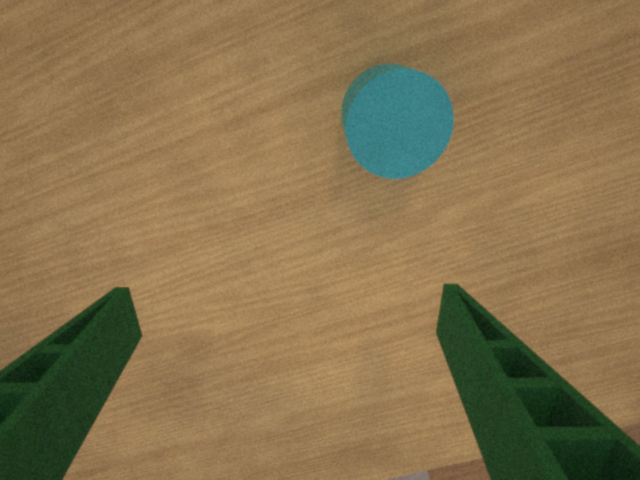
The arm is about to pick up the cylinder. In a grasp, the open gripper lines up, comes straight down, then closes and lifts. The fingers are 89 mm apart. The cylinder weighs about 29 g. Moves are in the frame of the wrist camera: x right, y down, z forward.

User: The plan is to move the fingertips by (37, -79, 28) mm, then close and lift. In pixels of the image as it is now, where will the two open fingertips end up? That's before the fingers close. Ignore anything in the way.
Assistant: (273, 80) and (518, 77)

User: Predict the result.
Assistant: It's held firmly, and lifts cleanly.
